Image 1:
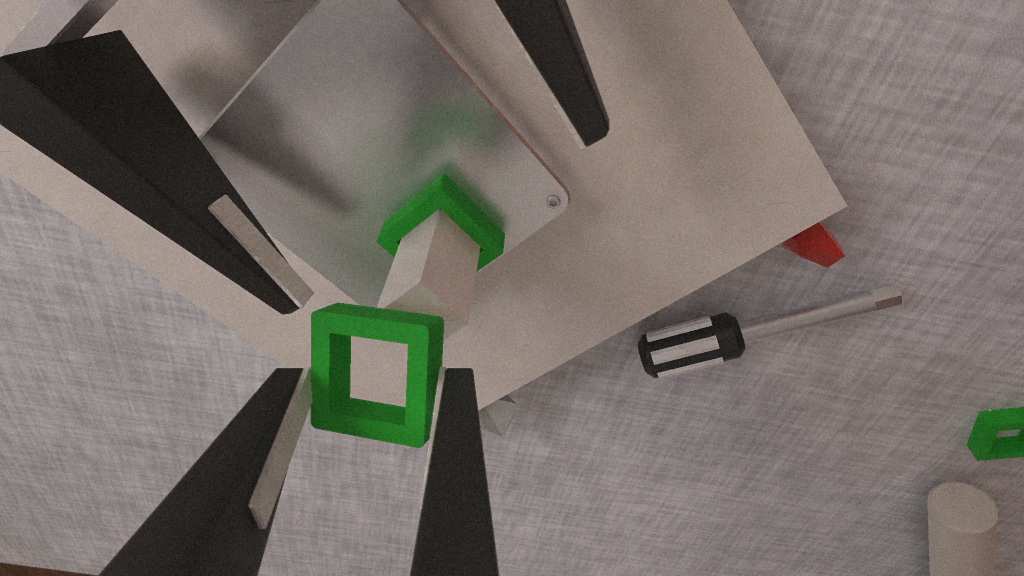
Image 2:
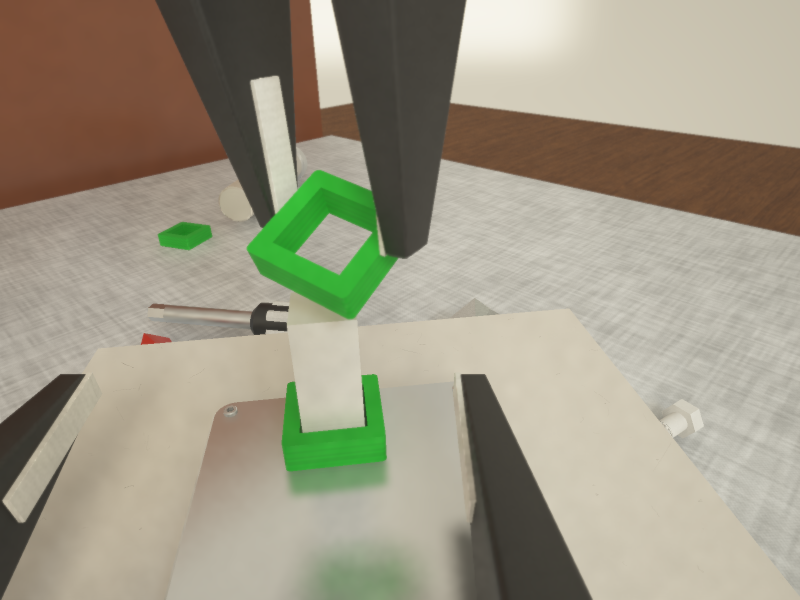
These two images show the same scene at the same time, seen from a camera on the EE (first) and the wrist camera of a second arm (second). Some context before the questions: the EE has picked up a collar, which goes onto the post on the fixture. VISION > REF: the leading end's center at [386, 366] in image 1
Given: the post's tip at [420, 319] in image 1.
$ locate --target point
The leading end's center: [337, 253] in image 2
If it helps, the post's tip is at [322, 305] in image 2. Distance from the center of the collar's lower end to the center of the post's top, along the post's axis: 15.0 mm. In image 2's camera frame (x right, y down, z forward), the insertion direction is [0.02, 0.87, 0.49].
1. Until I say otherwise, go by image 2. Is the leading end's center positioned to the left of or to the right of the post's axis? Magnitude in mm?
right, 4.9 mm
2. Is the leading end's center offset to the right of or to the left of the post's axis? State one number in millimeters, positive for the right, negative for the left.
4.9
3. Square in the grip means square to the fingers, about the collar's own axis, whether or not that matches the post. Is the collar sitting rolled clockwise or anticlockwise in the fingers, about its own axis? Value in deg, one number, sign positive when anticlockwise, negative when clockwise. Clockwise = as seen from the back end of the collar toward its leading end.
-4
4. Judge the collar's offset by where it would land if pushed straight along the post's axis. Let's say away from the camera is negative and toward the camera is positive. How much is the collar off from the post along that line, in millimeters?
+2.7 mm
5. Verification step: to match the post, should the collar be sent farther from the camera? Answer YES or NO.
YES
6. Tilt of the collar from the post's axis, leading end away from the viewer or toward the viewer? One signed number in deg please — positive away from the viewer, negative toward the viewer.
28
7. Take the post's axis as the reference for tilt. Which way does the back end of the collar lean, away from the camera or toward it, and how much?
Toward the camera, 28 degrees.
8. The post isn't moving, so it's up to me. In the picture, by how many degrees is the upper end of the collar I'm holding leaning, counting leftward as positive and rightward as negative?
9°
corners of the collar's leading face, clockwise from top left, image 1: [334, 301], [445, 316], [439, 431], [332, 412]
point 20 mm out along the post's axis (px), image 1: [405, 379]
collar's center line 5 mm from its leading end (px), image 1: [376, 373]
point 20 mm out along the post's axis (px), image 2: [314, 230]
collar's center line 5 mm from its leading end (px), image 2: [333, 240]
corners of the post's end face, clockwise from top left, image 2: [290, 292], [353, 287], [357, 319], [286, 325]
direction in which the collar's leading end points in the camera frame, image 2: [0.10, 0.52, 0.85]
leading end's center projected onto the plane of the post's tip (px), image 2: [342, 308]
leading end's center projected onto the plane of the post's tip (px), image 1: [399, 323]
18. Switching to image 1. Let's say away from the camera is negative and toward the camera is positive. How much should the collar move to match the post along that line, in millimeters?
+2.9 mm
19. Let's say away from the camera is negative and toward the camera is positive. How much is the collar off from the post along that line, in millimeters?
-2.9 mm
